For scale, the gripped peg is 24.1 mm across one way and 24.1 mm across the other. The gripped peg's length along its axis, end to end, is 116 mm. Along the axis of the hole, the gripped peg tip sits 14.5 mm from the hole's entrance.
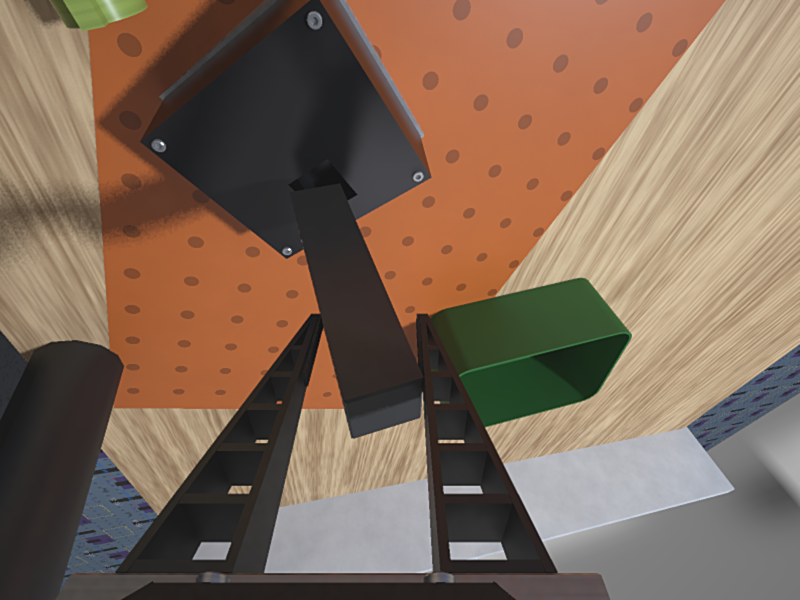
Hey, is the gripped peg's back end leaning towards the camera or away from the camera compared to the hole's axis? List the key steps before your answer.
Leading end at (318, 208)
50 mm back along its center line: (340, 272)
If it were straight, that would be at (316, 283)
The difference has a component of 9.4 px towards the camera
At about 1.6 px/mm, that's 9.4 / 1.6 = 5.9 mm
Its back end leans asin(5.9 / 50) = 7° that way, so its leading end points away from the camera
So: Towards

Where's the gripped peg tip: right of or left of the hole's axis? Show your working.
Leading end at (318, 208), hole at (323, 189)
Gap along the axis ≈ 14.5 mm
Pushed straight in, it lands at (319, 190)
Its miss has a component of 4.2 px left
Scale that way ≈ 1.96 px/mm
Offset = 4.2 / 1.96 = 2.1 mm
So: Left

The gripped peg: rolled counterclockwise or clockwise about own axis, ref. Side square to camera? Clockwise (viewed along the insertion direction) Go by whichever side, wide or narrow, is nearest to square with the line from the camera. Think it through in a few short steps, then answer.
Across its leading end, its midline runs from (296, 212) to (341, 204)
Square to the camera, that would run from (297, 215) to (340, 202)
So it's rolled about 7° clockwise
So: Clockwise

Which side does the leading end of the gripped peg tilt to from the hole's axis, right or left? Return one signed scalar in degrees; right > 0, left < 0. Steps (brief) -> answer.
Leading end at (318, 208)
50 mm back along its center line: (340, 272)
If it were straight, that would be at (316, 283)
The difference has a component of 23.0 px right
At about 2.42 px/mm, that's 23.0 / 2.42 = 9.5 mm
Its back end leans asin(9.5 / 50) = 11° that way, so its leading end points left
So: -11

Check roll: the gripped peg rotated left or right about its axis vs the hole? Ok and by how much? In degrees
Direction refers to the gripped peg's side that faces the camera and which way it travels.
31 deg right

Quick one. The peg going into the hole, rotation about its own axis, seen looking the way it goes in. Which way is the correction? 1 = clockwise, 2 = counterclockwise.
2
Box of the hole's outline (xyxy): [287, 159, 357, 216]
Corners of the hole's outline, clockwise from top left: (287, 184), (327, 159), (357, 194), (320, 216)
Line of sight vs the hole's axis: 36 deg
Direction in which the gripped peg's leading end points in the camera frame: [-0.31, -0.69, 0.66]
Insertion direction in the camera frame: [-0.11, -0.78, 0.62]
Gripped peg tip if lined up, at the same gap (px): (323, 207)
